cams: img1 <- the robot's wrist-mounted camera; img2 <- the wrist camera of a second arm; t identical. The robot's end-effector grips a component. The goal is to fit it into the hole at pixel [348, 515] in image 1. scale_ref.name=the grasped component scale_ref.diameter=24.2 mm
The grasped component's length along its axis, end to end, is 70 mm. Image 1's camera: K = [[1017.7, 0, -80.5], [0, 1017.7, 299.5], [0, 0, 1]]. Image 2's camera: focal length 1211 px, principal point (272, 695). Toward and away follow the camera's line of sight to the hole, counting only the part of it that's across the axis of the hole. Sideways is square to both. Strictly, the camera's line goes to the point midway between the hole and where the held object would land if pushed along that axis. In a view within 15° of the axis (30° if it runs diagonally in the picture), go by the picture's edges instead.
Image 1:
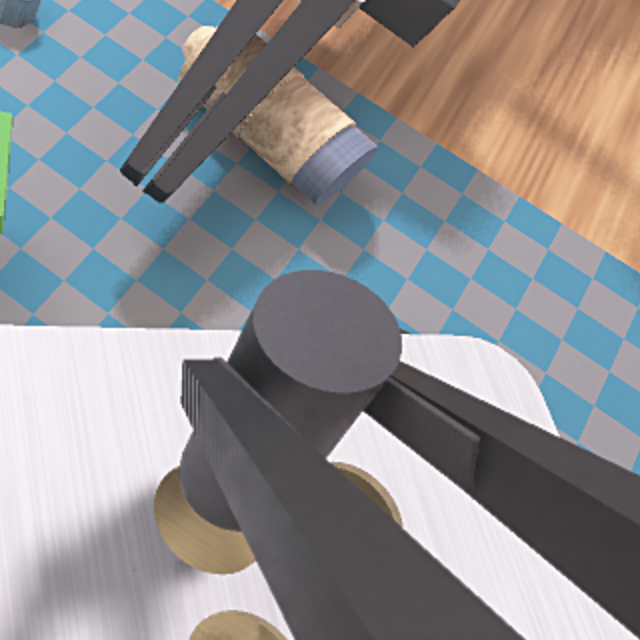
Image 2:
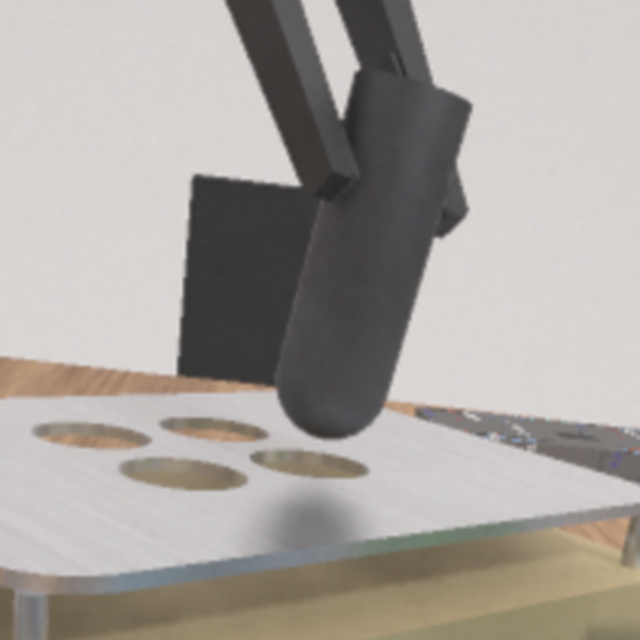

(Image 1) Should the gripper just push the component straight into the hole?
Not yet. Tilt the component's rear end 7° toward the bottom of the picture and 6° away from the viewer, pivoting on its tip. Shift the component 0.019 m toward the bottom of the picture and 0.027 m away from the viewer. Then guide it straight in.
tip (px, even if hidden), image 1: (223, 496)
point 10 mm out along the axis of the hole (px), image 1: (371, 499)
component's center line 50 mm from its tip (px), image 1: (291, 386)
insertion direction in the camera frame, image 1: [-0.16, 0.52, 0.84]
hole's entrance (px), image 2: (183, 473)
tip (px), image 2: (317, 437)
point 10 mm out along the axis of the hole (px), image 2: (187, 423)
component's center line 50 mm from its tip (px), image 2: (384, 194)
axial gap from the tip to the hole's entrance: 0.006 m
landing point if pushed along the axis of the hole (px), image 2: (313, 466)
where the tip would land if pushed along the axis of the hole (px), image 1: (212, 506)
